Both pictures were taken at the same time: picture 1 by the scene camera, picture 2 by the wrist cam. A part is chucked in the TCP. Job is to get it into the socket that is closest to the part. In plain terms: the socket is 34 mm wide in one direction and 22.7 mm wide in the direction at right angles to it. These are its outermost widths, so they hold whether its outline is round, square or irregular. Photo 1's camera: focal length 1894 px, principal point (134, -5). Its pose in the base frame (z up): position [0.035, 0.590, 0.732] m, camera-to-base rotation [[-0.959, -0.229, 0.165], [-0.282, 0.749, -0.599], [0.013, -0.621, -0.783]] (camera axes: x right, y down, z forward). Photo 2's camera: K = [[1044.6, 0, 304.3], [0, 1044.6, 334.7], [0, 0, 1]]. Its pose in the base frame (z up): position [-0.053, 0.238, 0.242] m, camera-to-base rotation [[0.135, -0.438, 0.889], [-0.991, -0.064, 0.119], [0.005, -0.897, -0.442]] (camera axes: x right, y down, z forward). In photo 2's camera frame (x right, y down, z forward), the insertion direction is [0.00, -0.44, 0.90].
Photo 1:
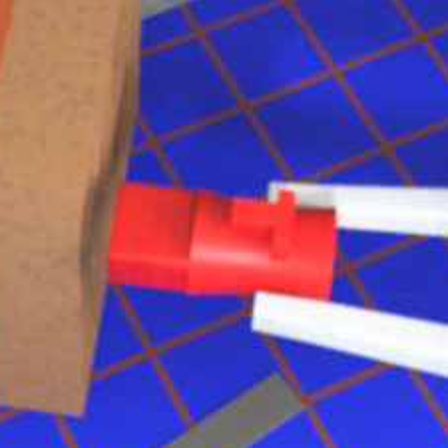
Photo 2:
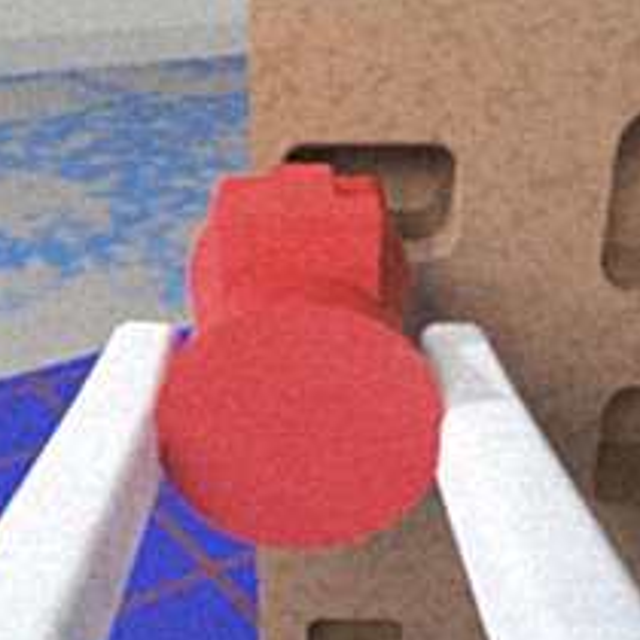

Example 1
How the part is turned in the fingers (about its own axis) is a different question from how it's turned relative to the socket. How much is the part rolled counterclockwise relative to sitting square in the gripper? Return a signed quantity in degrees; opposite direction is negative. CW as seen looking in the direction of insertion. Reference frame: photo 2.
0
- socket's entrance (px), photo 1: (90, 191)
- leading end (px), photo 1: (113, 230)
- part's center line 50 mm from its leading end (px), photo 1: (258, 249)
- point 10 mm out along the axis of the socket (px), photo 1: (119, 195)
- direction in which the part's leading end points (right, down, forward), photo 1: [-0.99, -0.12, 0.08]
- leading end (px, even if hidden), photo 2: (299, 224)
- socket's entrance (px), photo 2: (369, 202)
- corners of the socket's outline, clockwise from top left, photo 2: (282, 146), (460, 146), (452, 256), (283, 256)
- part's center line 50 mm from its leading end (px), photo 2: (299, 344)
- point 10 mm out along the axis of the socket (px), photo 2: (372, 220)
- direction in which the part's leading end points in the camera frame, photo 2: [-0.01, -0.44, 0.90]
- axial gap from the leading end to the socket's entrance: 10.2 mm
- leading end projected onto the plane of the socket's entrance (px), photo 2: (299, 206)
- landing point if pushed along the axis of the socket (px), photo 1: (84, 226)

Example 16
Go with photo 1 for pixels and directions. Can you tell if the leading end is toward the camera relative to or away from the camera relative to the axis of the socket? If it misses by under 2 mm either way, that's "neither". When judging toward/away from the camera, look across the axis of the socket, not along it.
toward

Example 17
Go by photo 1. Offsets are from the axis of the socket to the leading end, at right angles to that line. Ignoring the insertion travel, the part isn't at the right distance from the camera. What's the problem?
It's too close to the camera.
